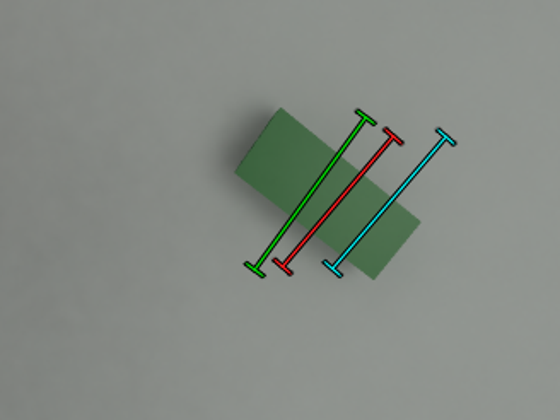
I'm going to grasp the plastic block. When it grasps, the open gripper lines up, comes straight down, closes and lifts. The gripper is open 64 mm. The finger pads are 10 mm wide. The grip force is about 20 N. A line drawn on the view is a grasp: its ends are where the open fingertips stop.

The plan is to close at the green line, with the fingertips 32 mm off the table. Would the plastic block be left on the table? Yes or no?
Yes
